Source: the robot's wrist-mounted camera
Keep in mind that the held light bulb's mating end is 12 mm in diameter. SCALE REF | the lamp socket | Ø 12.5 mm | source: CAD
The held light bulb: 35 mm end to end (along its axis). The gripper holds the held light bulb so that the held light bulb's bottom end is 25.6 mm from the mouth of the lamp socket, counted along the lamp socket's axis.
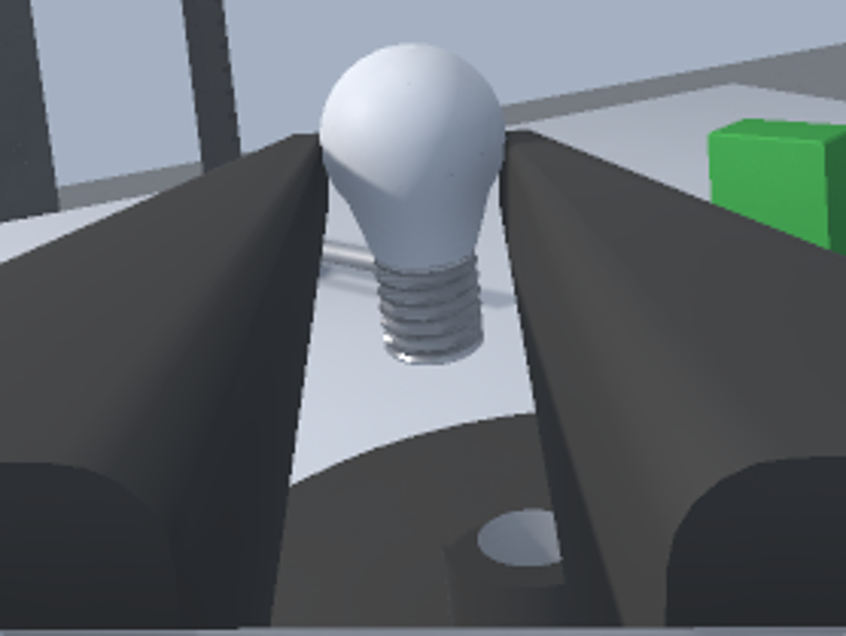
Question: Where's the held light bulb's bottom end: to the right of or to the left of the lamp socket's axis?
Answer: Left
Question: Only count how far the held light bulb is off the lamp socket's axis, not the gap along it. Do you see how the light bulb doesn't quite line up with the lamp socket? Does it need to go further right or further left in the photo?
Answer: It needs to go further right.
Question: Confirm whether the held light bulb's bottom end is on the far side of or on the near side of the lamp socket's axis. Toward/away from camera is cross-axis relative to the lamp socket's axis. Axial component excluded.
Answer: Near side
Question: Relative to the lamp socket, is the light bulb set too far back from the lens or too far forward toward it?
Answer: Too far forward toward the lens, 1.3 mm.
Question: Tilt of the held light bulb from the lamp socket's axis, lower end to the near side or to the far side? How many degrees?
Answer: Far side, 5 deg
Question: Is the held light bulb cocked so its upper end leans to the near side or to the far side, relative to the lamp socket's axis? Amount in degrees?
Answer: Near side, 5 deg
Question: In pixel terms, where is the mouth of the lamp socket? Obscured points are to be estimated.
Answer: (530, 537)
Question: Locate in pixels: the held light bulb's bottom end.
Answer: (434, 343)
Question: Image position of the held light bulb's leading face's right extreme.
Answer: (484, 338)
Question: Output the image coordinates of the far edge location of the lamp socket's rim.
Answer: (525, 510)
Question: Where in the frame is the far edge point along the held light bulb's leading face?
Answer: (433, 321)
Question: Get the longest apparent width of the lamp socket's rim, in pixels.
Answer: 105 px
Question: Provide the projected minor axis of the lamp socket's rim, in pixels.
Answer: 56 px
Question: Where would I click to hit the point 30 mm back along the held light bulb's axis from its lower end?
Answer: (408, 93)
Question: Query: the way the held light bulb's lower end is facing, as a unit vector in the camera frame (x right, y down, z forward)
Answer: [0.11, 0.97, 0.23]
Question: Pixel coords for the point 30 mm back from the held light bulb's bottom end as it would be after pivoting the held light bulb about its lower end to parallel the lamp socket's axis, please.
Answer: (409, 88)
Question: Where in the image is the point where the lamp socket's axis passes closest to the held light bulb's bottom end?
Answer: (511, 332)
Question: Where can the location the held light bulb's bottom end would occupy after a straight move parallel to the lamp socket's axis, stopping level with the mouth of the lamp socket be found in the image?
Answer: (455, 548)
